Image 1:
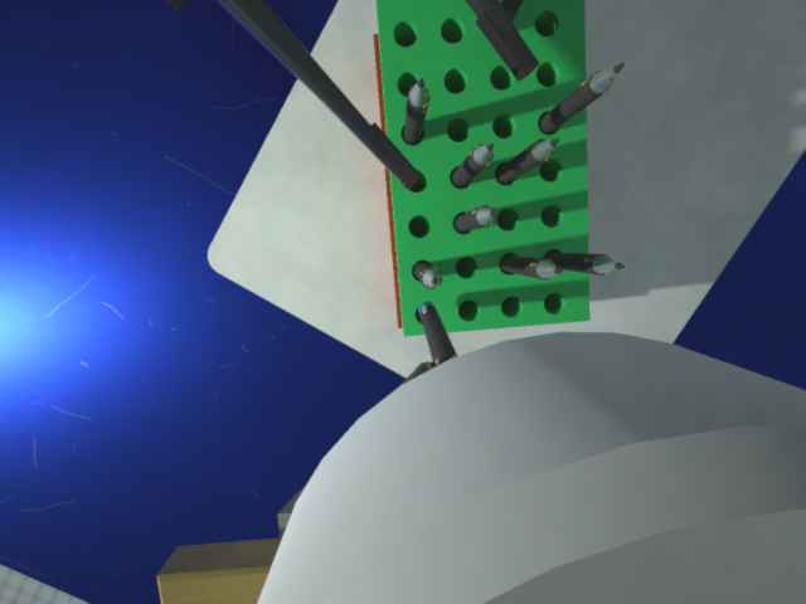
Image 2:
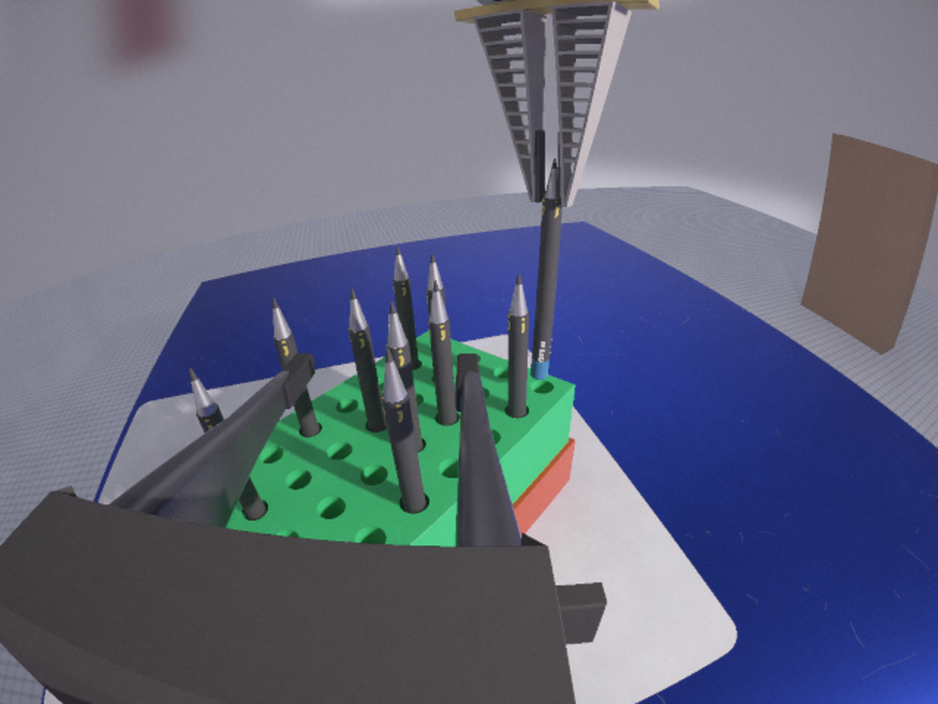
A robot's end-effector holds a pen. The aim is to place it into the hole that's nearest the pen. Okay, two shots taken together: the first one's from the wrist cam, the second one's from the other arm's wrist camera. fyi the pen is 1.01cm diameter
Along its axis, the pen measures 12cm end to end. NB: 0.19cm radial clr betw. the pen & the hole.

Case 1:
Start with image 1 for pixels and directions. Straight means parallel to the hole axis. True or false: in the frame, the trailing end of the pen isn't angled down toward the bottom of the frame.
False
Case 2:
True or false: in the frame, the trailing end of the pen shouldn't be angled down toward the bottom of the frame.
True
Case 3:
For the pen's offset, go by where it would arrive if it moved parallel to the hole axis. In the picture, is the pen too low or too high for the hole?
It's too high in the picture.
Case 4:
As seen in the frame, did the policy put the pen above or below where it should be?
Above
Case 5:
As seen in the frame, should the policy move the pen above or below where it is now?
Below
